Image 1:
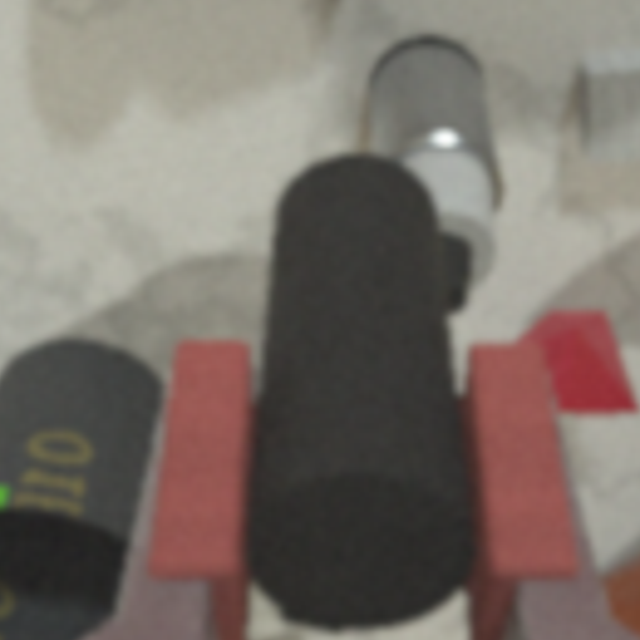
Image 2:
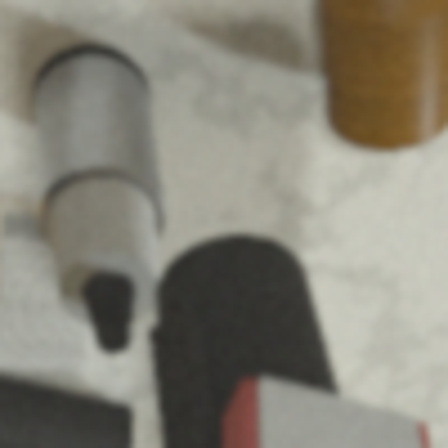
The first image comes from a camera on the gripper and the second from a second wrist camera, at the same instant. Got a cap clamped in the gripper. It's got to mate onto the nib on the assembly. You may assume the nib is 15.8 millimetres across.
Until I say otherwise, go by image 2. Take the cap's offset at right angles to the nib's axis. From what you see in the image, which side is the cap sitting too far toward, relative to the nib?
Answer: The right
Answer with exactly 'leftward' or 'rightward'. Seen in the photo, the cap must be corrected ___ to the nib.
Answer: leftward
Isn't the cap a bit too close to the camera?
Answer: Yes
